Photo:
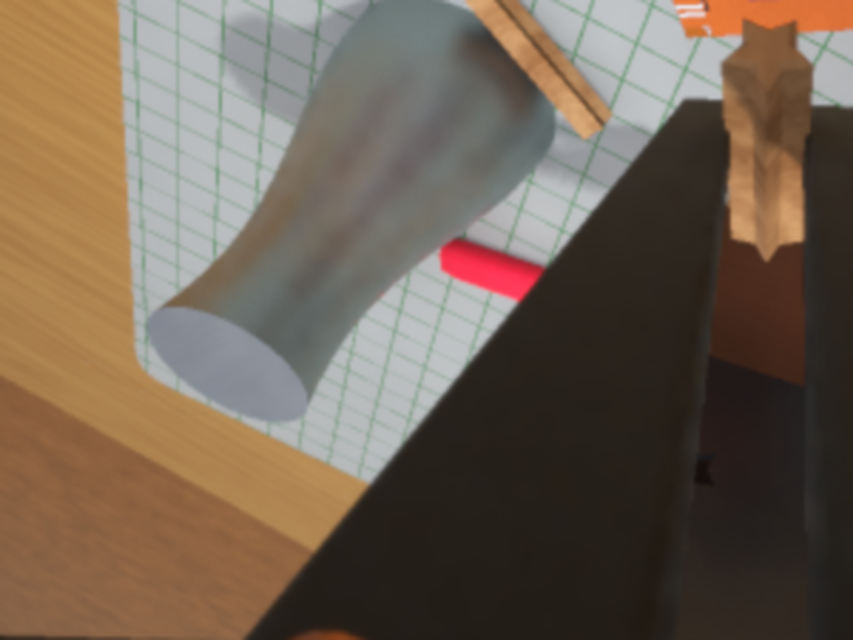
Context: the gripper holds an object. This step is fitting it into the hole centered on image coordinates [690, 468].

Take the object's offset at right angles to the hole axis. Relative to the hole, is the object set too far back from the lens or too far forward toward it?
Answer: Too far forward toward the lens, 10.1 mm.
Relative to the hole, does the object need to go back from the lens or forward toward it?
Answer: Back from the lens, 10.1 mm.
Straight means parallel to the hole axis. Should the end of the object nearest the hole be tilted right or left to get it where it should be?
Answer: left
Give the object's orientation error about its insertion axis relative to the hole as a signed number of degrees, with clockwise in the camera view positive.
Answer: -17°
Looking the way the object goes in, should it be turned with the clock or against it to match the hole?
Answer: With it
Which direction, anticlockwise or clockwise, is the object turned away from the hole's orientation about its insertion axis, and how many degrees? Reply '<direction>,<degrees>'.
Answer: anticlockwise,17
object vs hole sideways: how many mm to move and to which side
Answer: 7.9 mm, left
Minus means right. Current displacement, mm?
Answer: -7.9 mm
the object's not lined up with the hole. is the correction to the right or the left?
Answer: to the left
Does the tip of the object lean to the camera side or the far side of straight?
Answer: It leans to the far side, by 18°.
